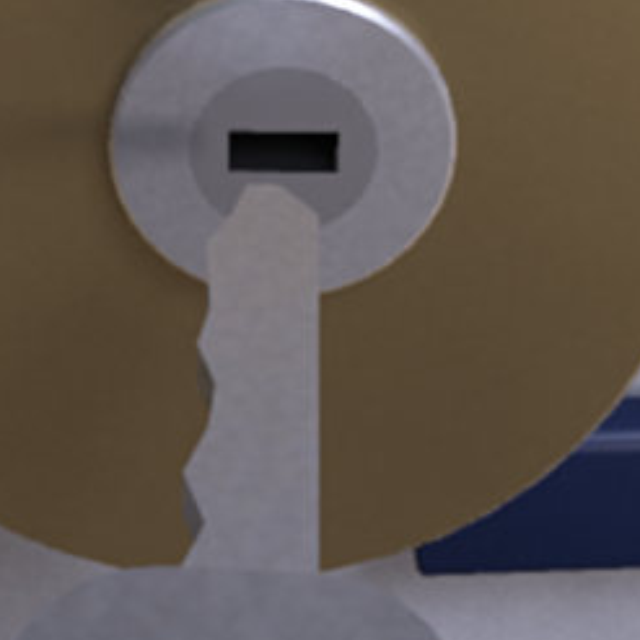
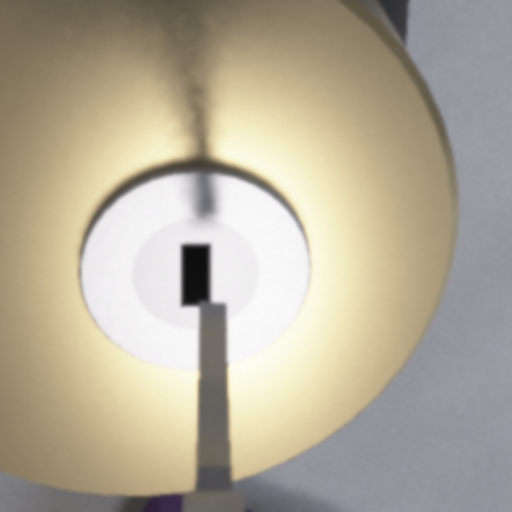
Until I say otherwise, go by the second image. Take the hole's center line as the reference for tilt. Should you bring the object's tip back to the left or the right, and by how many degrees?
The left, 2°
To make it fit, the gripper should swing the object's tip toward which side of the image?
Left
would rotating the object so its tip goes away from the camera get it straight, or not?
no
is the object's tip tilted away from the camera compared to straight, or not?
yes
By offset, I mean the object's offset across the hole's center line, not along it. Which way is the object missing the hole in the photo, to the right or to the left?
It's missing it to the right.
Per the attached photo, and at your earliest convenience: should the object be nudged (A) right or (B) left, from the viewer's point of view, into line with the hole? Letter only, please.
B
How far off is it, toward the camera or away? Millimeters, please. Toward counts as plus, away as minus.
+2 mm
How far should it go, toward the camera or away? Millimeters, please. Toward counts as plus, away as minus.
-2 mm
